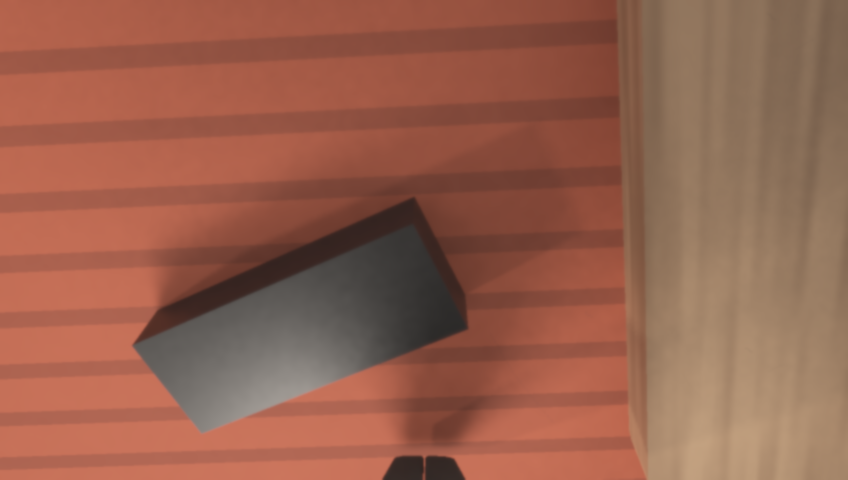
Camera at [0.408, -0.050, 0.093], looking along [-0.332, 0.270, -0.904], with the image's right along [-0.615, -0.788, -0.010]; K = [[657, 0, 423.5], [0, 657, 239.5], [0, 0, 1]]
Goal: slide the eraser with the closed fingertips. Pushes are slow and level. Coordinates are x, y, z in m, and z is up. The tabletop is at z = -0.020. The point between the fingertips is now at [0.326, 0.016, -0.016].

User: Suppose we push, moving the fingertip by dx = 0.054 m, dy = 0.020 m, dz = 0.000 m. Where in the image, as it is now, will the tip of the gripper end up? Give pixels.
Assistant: [178, 346]

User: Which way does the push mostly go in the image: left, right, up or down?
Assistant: left

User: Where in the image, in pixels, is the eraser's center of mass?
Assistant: [304, 319]

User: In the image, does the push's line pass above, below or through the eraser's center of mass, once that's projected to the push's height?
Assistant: Below it

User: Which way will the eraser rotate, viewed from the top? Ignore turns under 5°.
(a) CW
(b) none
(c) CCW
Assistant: a

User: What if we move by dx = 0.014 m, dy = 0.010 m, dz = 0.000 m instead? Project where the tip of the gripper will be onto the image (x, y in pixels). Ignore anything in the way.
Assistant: [347, 446]

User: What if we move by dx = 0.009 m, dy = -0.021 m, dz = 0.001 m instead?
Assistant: [478, 394]

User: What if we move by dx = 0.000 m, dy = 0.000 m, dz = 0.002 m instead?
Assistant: [424, 469]
